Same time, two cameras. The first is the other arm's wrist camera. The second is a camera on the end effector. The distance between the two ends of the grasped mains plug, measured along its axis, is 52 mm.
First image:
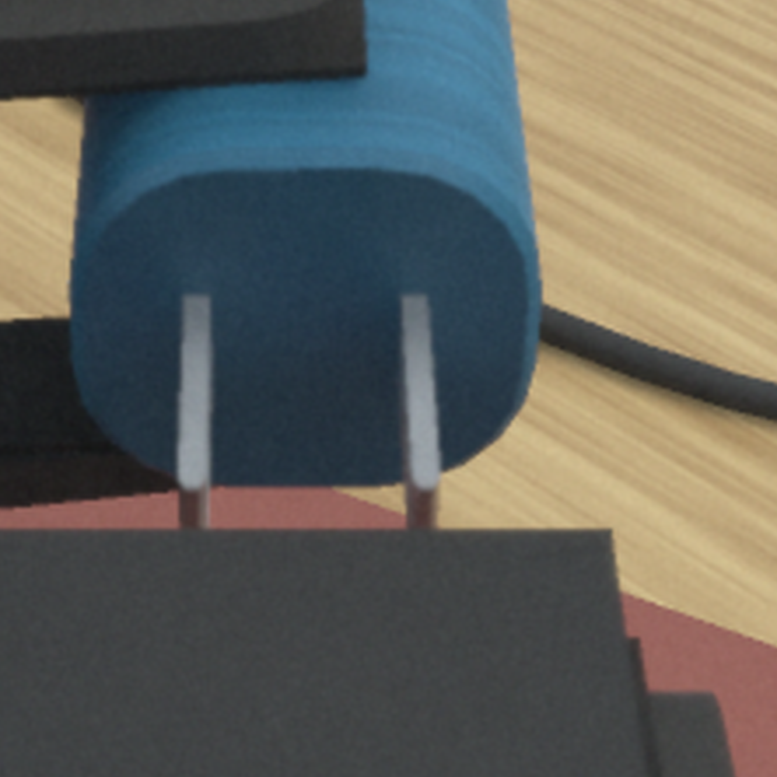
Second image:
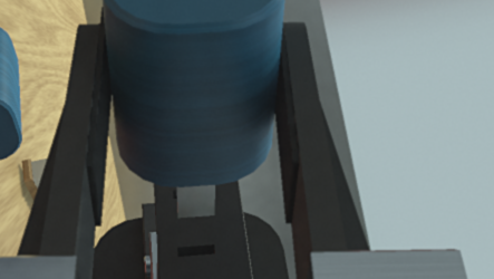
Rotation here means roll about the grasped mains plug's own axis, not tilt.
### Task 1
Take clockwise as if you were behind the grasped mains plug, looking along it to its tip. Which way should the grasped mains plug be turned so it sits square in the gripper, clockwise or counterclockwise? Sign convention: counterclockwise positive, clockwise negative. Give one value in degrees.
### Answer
-4.2

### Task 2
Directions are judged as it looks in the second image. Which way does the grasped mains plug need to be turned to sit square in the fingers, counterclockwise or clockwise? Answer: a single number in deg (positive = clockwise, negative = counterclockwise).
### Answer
4.2

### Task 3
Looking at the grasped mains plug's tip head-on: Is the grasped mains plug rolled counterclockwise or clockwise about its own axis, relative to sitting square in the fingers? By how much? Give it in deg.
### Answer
4.2 degrees clockwise

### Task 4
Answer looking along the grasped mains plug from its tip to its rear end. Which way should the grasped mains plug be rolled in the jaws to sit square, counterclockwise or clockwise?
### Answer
Counterclockwise
